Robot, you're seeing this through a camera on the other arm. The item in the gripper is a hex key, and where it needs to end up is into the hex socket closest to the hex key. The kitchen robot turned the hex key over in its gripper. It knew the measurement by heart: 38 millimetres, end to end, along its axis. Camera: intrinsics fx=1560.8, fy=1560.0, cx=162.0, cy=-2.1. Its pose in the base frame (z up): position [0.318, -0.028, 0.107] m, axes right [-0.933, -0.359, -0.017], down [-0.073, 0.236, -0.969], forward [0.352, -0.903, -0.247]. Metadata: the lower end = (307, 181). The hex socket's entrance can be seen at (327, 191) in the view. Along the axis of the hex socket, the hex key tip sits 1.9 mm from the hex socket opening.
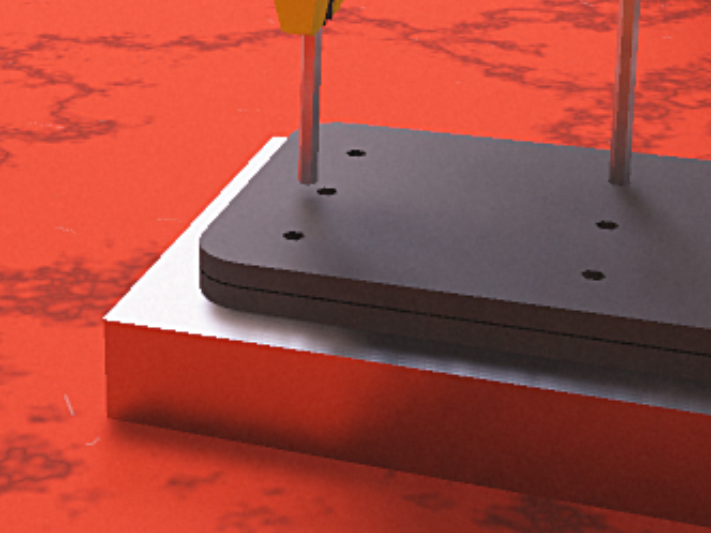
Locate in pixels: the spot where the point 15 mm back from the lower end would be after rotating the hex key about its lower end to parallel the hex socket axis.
(308, 84)

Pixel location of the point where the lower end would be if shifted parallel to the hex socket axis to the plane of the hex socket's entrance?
(307, 193)

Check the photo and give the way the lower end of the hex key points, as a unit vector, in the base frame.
[0.03, -0.03, -1.00]

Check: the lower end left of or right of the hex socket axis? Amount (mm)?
2.9 mm left

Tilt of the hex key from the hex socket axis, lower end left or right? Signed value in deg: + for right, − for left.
-1

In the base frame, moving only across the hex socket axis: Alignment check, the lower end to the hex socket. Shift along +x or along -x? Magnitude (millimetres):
2.5 mm -x

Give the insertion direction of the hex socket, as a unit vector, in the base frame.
[0.00, 0.00, -1.00]

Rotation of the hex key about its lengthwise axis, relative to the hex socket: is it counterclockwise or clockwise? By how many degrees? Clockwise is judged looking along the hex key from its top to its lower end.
Can't tell exactly from this view: somewhere between 24° clockwise and 24° counterclockwise. A closer look or another angle would help.

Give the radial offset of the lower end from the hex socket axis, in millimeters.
3.0
